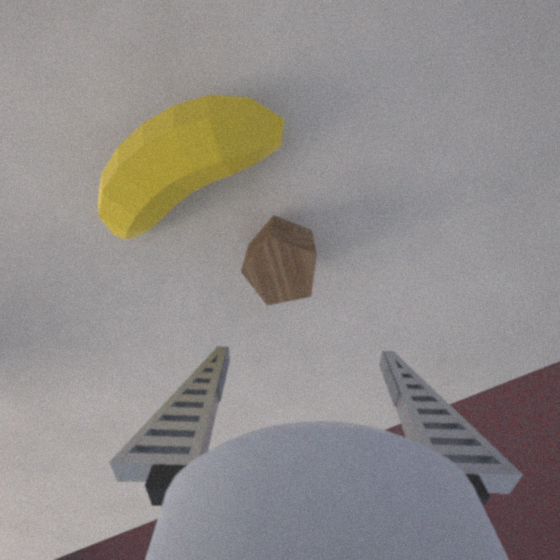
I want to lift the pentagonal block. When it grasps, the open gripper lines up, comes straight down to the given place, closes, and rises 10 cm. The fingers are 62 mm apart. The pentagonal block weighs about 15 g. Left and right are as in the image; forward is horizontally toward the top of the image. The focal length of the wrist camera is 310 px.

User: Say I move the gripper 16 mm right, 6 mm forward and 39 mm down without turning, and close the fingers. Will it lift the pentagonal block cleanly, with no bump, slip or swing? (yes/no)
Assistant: no
